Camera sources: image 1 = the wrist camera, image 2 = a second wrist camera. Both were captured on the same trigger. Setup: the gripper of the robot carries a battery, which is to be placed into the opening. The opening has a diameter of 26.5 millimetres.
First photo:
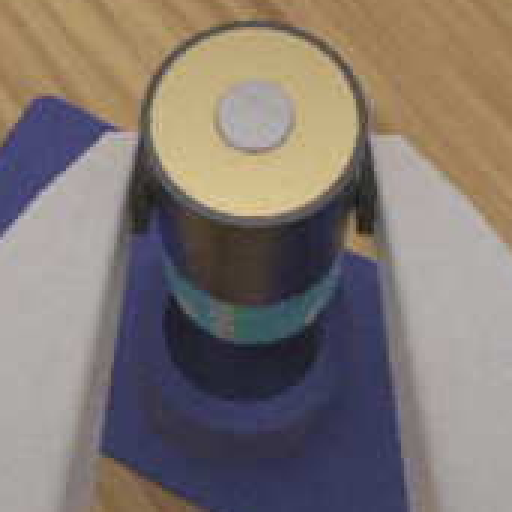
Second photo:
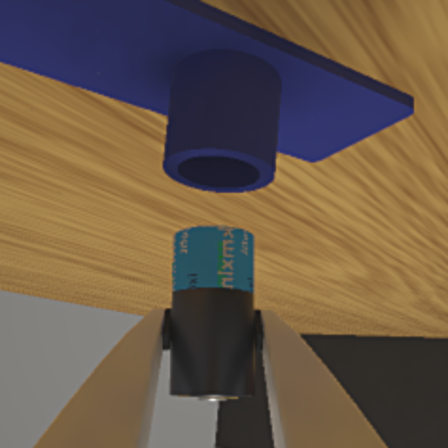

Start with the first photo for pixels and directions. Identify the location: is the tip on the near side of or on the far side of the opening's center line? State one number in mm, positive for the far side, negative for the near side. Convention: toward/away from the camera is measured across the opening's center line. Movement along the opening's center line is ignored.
3.7
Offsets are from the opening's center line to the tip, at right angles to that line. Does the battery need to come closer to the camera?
Yes.
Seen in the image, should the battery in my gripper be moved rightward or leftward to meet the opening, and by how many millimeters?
Rightward, 0.9 mm
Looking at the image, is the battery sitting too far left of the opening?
Yes
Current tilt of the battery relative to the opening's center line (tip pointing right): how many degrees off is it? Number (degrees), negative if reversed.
3.9
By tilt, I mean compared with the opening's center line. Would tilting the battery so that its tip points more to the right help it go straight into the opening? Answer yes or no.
no
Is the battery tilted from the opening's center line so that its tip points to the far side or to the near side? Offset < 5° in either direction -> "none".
none
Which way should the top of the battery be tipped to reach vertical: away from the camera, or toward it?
away
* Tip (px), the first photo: [252, 258]
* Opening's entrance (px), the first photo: [243, 322]
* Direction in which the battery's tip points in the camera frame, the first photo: [-0.01, 0.43, 0.90]
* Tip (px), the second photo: [213, 236]
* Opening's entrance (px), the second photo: [218, 173]
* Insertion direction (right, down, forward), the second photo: [0.08, -0.99, 0.14]
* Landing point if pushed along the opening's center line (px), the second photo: [219, 177]
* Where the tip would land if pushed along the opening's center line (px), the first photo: [243, 299]
